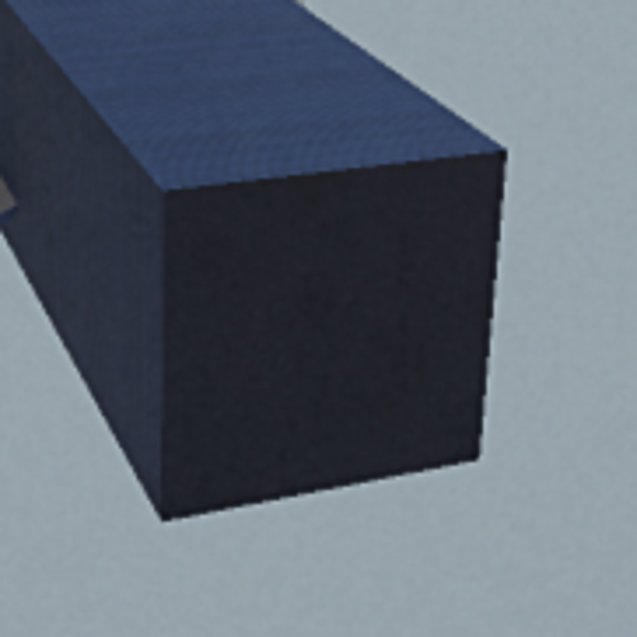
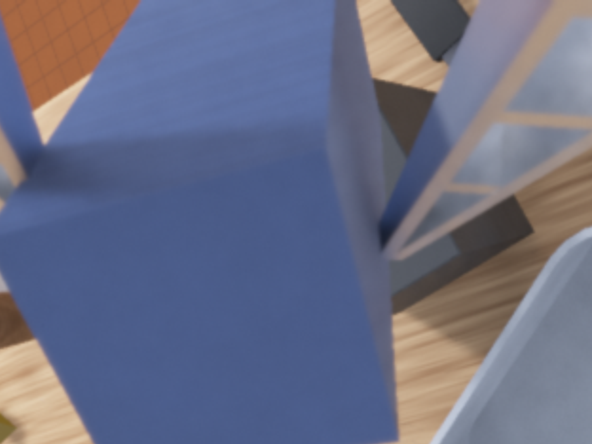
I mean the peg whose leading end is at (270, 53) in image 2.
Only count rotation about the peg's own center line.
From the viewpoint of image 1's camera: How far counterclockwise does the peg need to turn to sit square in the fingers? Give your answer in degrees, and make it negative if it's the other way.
21

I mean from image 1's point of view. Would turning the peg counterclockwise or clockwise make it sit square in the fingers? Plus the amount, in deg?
counterclockwise, 21°
